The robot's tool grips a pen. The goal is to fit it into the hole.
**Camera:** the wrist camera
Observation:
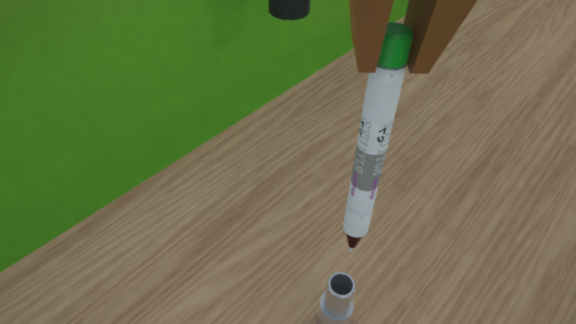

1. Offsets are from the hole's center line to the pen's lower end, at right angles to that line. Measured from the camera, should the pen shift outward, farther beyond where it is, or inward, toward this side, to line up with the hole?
Inward
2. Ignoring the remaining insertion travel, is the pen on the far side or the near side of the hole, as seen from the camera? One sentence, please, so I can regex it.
It is on the far side.
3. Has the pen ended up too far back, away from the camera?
Yes
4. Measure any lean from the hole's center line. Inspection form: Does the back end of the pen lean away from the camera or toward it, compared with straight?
The back end leans 4° away from the camera.
